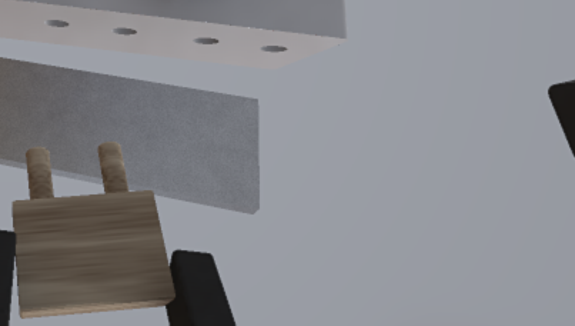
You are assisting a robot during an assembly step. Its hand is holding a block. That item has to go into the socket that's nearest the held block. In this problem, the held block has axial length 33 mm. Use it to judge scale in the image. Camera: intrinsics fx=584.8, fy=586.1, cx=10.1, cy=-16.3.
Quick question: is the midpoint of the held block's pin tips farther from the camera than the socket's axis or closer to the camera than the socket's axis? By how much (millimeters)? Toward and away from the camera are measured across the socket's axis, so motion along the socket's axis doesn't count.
farther, 1 mm
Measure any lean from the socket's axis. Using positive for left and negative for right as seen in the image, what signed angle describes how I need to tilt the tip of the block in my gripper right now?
-12.1°
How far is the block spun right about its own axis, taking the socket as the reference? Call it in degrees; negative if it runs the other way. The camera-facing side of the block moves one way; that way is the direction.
-2.7
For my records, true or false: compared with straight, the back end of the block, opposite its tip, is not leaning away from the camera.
True
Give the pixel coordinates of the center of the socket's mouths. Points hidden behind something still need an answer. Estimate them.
(90, 27)
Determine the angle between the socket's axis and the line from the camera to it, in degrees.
74.7°
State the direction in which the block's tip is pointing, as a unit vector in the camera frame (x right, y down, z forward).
[-0.07, -0.81, 0.59]
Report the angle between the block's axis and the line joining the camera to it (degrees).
70.1°
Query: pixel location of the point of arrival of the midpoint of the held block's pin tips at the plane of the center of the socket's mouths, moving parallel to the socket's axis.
(81, 27)
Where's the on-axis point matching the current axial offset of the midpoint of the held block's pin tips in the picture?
(81, 148)
